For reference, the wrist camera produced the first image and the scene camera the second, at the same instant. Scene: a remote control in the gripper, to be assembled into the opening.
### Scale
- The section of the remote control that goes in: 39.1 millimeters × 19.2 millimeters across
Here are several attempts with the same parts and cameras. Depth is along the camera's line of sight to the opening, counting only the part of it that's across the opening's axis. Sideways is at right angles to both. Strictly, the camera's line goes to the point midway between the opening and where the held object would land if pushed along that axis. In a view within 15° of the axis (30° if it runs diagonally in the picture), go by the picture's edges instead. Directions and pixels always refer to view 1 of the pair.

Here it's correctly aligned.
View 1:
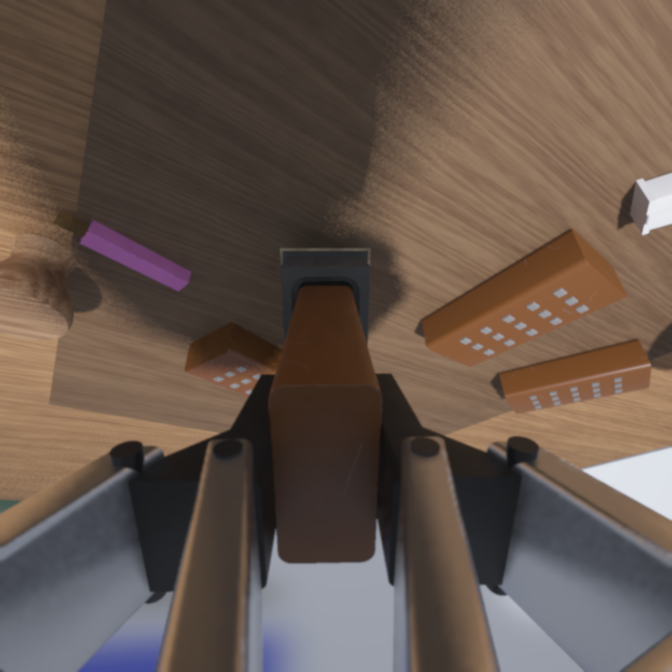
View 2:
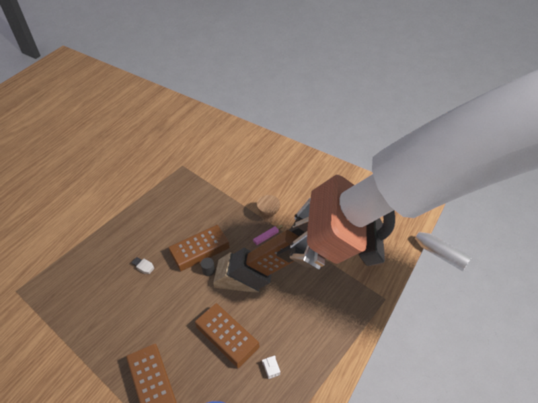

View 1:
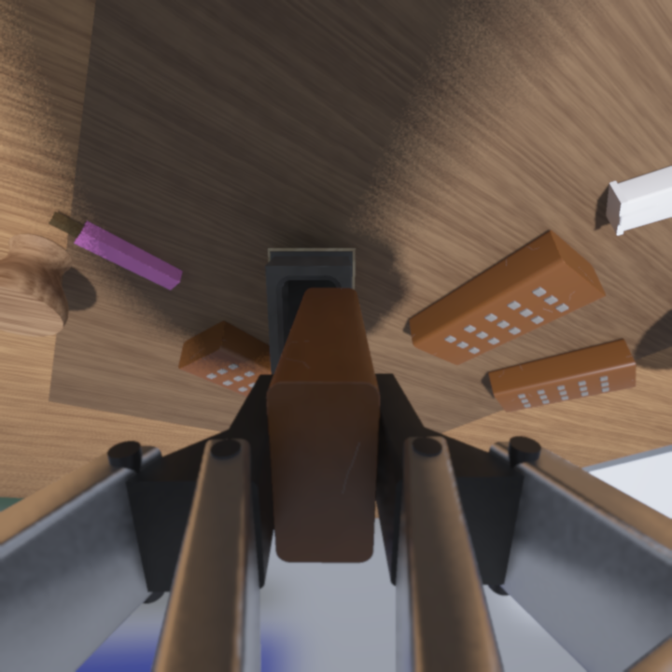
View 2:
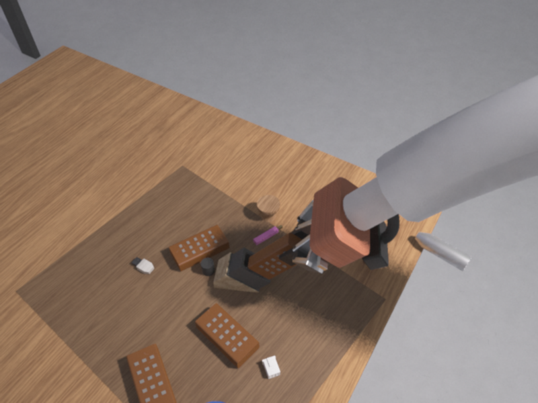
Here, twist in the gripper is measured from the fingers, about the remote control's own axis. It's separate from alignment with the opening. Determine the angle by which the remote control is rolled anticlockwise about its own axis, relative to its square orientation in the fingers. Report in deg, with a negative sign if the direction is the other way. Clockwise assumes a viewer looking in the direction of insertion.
0

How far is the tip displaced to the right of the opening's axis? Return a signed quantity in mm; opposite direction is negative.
8

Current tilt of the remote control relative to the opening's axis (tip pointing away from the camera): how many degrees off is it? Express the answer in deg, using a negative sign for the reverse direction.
0

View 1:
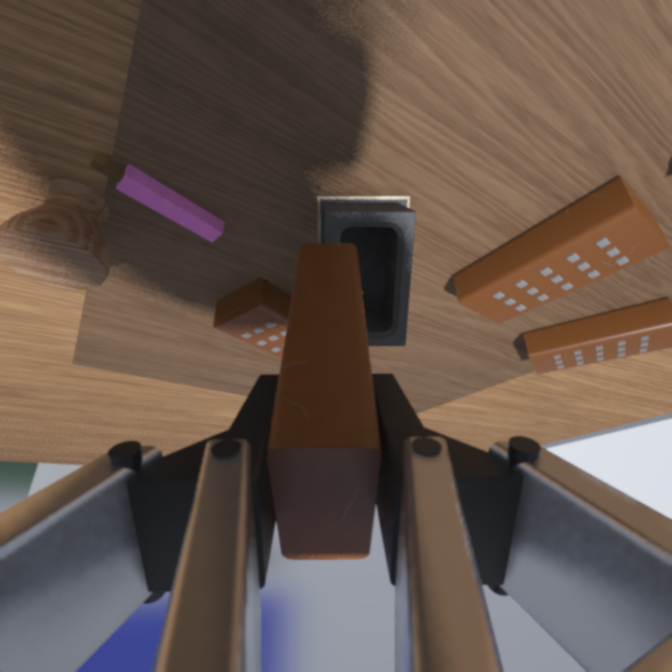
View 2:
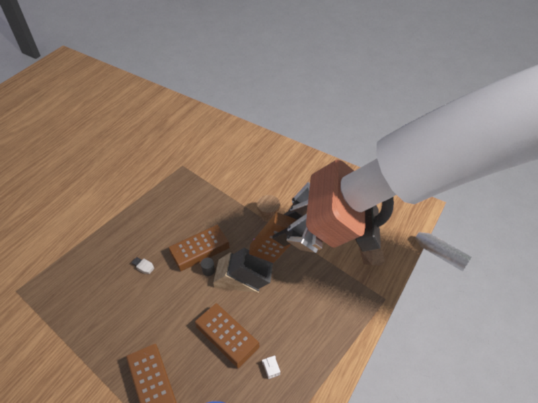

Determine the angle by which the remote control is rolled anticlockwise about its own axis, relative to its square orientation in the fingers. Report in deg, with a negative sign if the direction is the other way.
0

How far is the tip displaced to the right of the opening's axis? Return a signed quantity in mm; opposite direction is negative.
-15

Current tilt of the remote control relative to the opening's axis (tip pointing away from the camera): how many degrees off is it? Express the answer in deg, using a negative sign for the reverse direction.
-13

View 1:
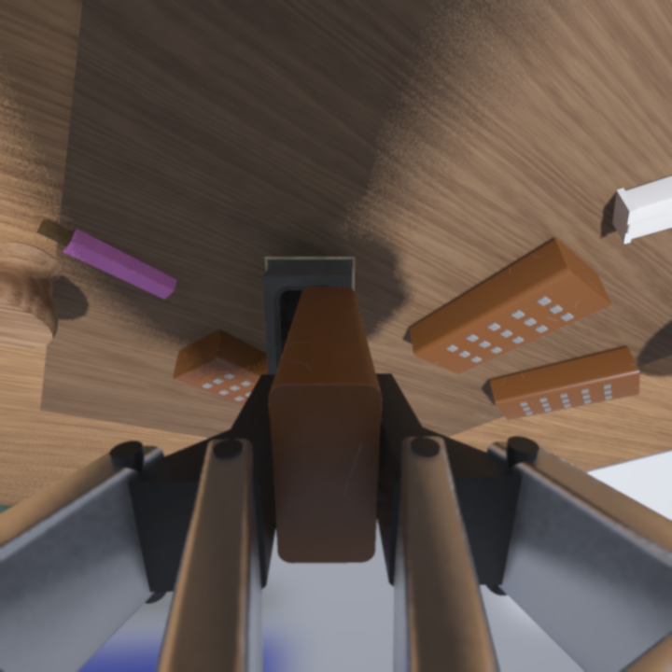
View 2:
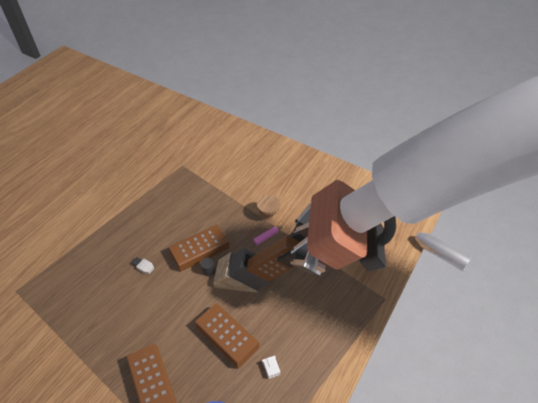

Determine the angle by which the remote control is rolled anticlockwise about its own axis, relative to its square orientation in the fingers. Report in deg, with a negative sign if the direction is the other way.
0

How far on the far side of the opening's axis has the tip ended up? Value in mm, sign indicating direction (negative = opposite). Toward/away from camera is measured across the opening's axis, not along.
-3

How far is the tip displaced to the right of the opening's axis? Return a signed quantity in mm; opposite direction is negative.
7

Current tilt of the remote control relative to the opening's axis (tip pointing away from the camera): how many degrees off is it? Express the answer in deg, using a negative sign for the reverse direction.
0

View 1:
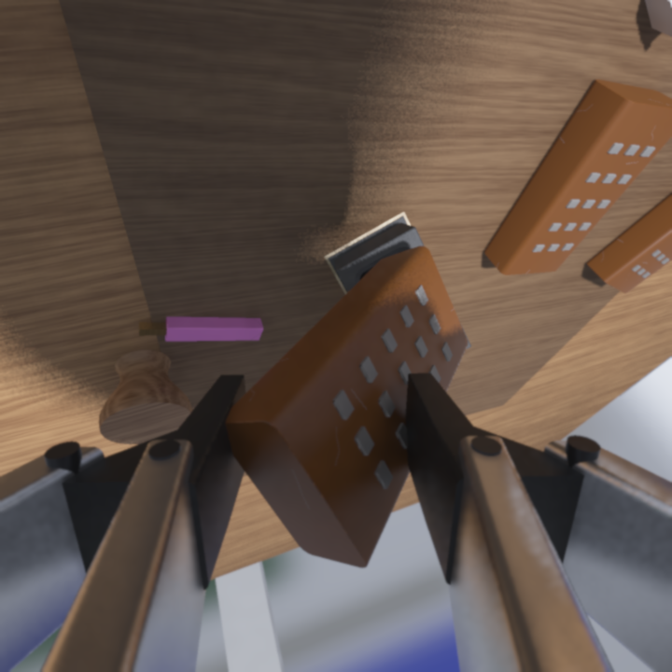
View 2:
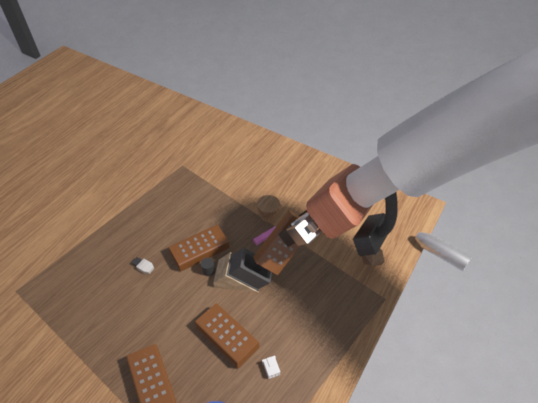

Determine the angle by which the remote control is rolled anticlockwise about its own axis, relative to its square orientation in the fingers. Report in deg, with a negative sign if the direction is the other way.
32

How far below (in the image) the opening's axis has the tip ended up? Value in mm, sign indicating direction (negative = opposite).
-6

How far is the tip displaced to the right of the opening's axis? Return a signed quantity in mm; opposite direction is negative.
3

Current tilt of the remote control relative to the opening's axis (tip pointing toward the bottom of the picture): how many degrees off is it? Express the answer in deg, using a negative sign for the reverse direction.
-16

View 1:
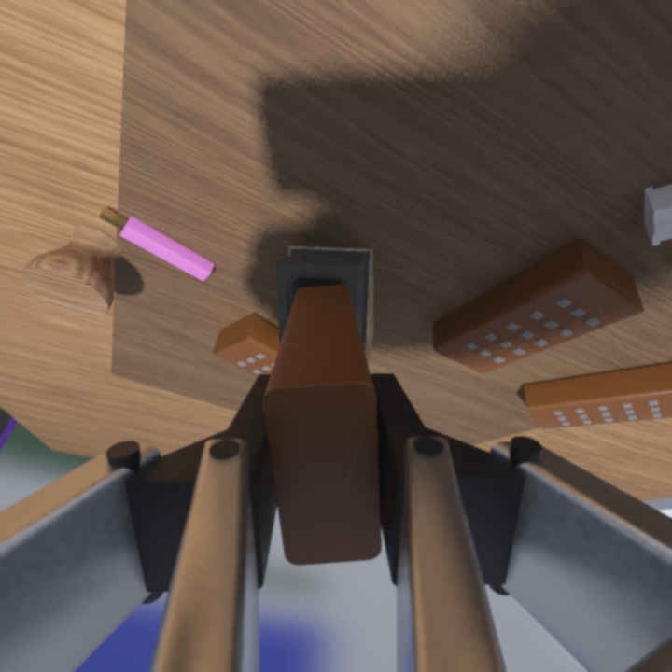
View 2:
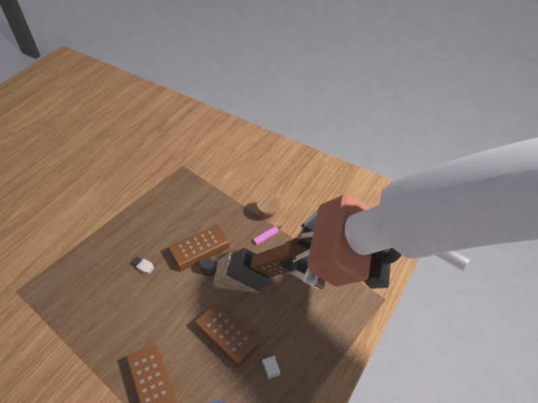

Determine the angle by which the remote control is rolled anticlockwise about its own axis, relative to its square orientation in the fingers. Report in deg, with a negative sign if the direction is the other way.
4

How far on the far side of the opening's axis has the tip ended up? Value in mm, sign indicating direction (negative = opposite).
-4

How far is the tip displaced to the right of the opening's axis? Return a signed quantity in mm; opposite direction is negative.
5

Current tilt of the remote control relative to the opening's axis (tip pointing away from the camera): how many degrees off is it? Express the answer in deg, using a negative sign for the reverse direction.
5
